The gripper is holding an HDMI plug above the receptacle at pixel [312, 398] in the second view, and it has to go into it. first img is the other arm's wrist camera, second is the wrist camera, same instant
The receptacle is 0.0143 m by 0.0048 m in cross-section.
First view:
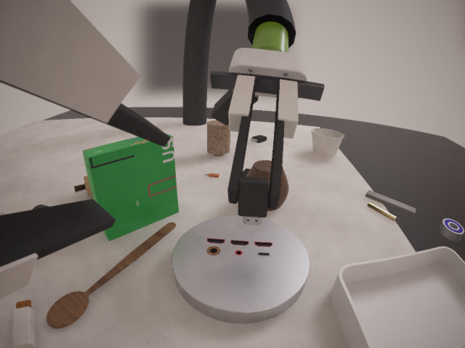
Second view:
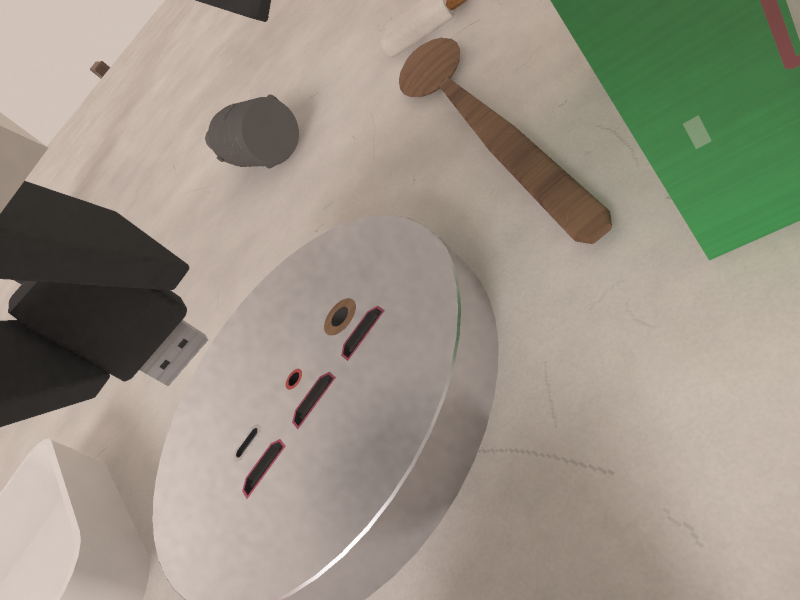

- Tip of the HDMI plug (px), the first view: (252, 223)
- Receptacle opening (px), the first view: (239, 242)
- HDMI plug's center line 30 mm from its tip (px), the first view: (253, 187)
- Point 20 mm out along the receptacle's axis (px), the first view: (240, 224)
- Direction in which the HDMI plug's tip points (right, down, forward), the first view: [0.01, 0.92, 0.40]
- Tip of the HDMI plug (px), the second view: (187, 359)
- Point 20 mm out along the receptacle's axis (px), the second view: (249, 360)
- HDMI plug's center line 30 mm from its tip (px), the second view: (69, 286)
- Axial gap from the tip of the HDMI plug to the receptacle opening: 28.4 mm
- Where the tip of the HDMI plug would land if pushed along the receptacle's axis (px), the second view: (277, 410)
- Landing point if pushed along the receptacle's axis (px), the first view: (249, 251)
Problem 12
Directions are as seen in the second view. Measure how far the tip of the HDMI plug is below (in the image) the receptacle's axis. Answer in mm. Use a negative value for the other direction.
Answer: 6.8
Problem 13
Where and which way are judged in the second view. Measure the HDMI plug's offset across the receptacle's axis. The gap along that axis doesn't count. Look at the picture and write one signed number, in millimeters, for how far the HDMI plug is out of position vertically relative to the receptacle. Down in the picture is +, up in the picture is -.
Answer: +6.8 mm
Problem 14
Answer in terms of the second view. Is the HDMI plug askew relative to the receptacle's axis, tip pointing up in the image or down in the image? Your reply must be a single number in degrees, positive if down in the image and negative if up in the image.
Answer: 2
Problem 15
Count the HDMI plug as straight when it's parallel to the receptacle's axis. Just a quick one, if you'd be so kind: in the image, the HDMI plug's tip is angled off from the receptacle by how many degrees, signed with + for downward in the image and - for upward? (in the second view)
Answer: +2°
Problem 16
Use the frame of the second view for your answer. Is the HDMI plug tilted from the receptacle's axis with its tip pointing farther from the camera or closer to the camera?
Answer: Farther
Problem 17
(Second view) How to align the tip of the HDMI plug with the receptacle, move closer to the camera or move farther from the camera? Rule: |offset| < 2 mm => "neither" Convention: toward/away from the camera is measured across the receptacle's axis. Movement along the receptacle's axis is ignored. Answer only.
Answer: Closer
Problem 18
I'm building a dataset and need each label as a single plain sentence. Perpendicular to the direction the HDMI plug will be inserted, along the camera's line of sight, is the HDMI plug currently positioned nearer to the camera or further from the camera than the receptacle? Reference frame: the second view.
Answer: It is positioned further from the camera.
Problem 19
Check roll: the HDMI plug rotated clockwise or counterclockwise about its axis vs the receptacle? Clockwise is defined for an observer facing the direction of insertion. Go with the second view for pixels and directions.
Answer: Clockwise
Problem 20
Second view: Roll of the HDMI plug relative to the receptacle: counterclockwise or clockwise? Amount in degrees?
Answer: Clockwise, 4°
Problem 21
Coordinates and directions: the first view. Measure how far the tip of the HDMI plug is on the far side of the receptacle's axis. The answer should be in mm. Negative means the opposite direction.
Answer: -9.3
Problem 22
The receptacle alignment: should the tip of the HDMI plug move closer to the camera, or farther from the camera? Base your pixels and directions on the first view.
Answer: Farther
